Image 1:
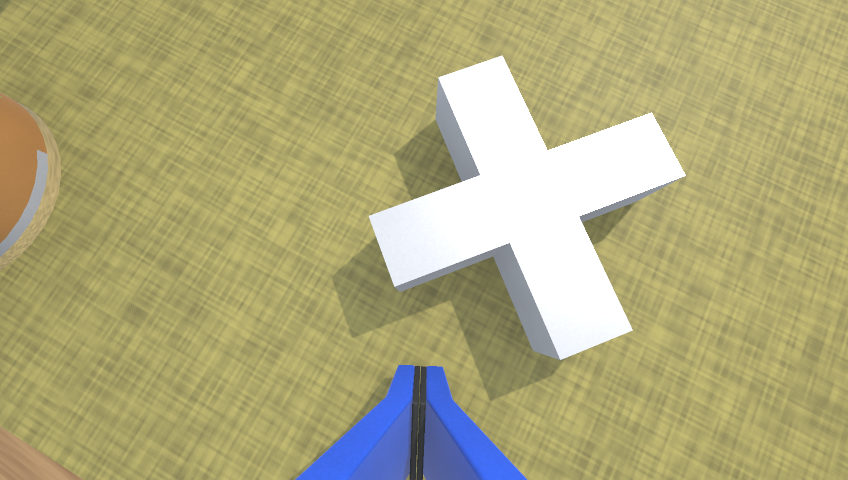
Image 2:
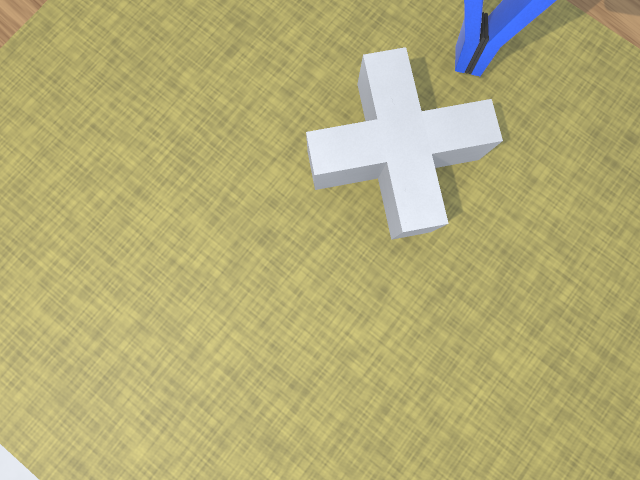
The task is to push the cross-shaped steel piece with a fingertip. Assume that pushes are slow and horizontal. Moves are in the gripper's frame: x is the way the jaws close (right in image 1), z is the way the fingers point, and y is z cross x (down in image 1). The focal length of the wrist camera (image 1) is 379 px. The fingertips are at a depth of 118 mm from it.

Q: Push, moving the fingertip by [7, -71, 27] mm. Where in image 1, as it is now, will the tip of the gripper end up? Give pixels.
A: [447, 170]

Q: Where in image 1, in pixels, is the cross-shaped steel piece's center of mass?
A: [518, 207]

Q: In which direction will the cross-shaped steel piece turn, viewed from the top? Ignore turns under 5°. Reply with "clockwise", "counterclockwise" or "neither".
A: clockwise

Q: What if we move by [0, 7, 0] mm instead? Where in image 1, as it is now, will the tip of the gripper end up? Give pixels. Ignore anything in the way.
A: [418, 421]

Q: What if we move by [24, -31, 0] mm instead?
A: [502, 308]

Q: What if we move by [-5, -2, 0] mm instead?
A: [404, 394]
